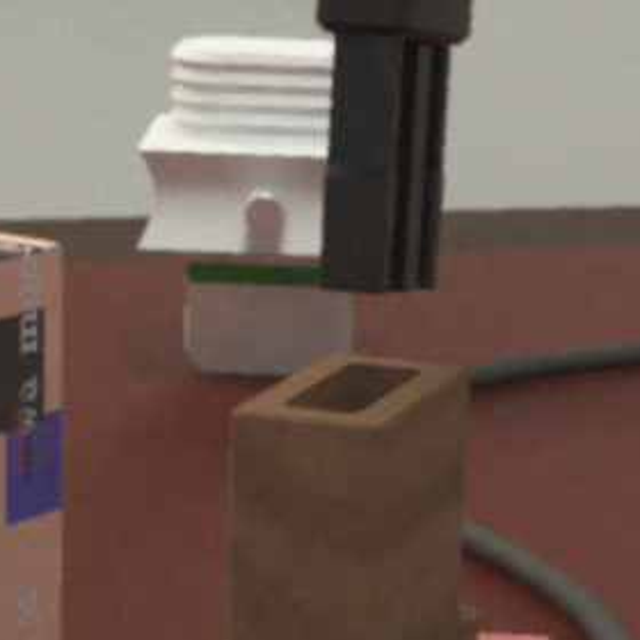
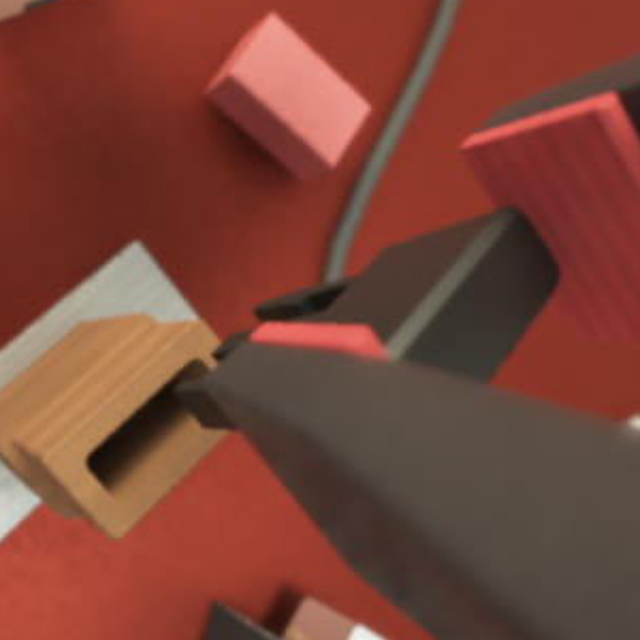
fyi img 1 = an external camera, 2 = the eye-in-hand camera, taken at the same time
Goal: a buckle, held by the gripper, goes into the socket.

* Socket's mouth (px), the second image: [159, 427]
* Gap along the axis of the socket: 7 mm

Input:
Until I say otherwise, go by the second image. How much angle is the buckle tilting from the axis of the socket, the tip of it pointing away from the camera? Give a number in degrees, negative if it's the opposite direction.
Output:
-4.8
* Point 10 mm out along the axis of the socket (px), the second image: [186, 434]
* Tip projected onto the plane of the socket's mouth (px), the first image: [376, 363]
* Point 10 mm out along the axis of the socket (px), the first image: [357, 284]
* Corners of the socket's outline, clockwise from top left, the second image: [80, 461], [197, 353], [232, 396], [119, 505]
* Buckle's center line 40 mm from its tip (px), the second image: [466, 320]
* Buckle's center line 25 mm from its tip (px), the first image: [394, 32]
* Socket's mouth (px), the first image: [354, 387]
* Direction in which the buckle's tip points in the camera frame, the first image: [-0.07, 0.98, 0.17]

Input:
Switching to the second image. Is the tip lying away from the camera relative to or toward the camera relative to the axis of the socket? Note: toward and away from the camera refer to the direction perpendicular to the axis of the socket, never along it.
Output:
Away
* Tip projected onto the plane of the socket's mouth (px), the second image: [211, 363]

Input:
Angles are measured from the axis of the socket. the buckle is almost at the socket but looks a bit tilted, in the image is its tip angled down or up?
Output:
its tip is angled down.

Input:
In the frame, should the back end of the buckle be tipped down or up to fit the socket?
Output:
down
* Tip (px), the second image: [233, 364]
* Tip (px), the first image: [378, 290]
